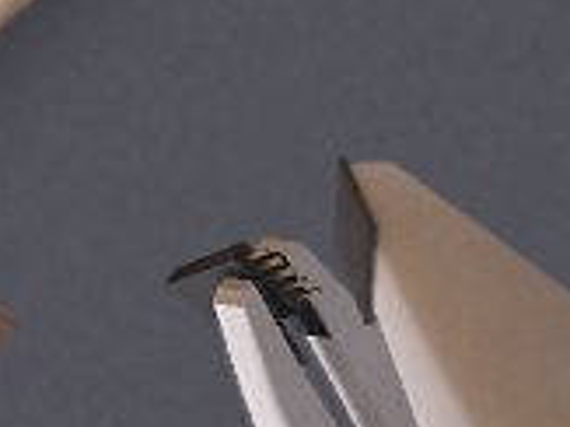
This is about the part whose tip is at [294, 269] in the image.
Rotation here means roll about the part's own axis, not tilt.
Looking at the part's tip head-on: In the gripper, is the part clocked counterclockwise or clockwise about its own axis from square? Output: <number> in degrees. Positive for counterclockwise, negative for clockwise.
13.2
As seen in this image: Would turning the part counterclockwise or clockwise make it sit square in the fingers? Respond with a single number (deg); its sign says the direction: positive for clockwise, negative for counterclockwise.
13.2
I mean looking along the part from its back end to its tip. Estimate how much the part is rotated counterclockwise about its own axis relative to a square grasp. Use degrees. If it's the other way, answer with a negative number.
-13.2
